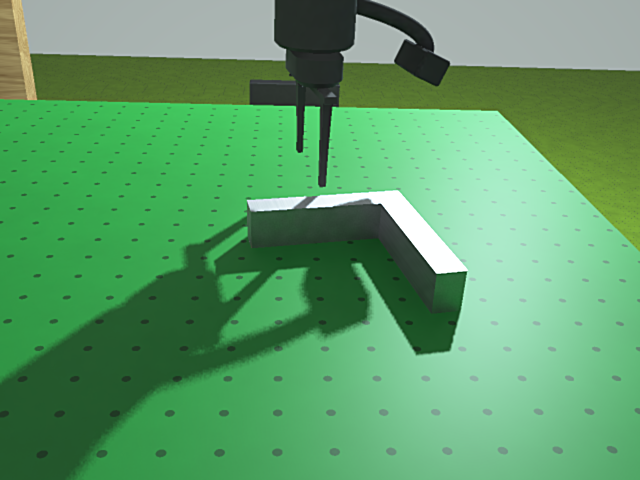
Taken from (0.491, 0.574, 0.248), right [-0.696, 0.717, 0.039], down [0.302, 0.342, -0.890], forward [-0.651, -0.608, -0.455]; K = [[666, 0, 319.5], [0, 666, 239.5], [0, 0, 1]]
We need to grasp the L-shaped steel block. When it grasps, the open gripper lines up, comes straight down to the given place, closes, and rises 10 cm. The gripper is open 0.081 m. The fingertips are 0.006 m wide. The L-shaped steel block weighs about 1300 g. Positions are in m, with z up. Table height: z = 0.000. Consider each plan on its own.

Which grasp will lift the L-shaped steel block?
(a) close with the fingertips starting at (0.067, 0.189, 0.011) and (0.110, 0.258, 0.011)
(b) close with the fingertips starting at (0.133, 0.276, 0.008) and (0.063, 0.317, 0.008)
(b)
